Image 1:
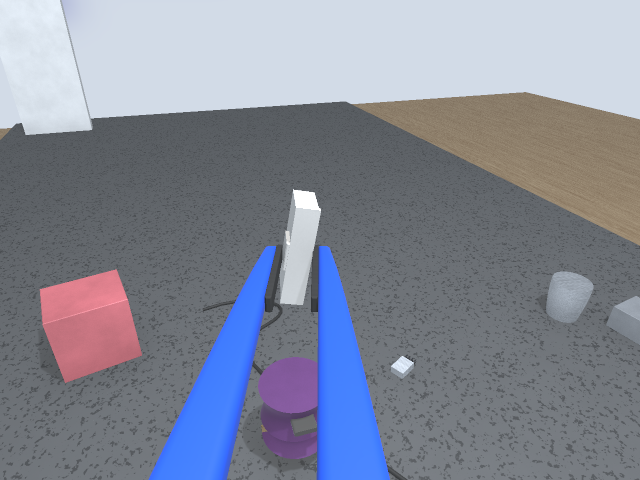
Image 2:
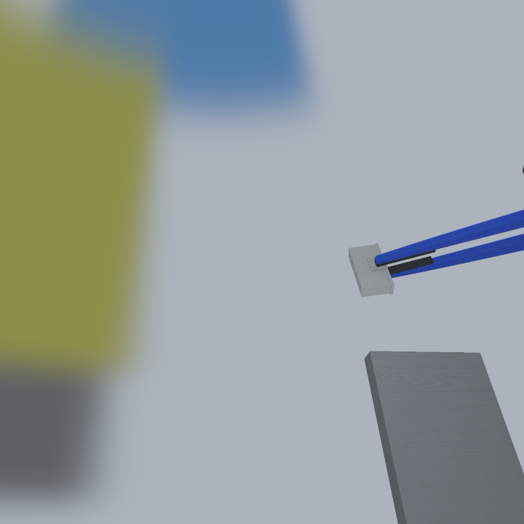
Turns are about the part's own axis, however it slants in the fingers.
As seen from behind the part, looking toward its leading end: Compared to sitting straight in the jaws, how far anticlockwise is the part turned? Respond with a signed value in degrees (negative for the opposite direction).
-10
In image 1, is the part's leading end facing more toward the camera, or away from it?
Away
